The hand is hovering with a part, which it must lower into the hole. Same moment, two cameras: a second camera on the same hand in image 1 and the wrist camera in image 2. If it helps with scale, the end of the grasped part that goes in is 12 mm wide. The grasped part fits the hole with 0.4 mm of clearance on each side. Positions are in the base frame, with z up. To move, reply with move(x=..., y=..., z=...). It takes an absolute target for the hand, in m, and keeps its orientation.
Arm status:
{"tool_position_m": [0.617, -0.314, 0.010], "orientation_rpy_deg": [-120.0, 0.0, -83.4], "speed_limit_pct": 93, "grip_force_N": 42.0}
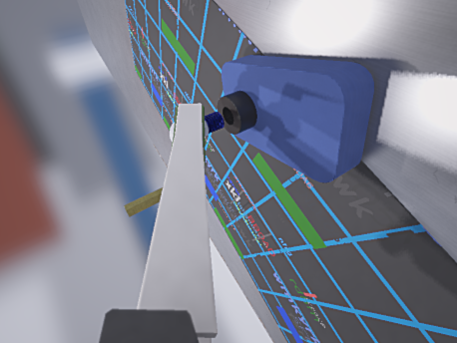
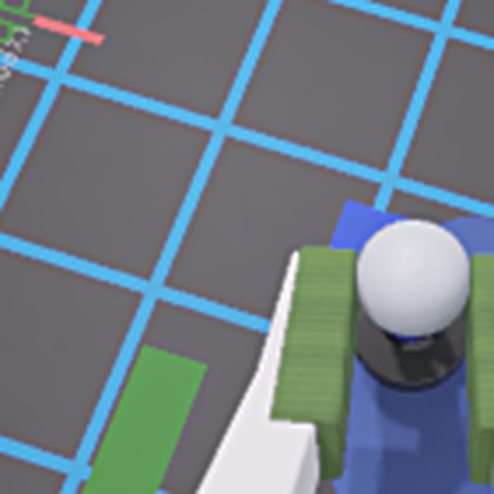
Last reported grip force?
42.0 N
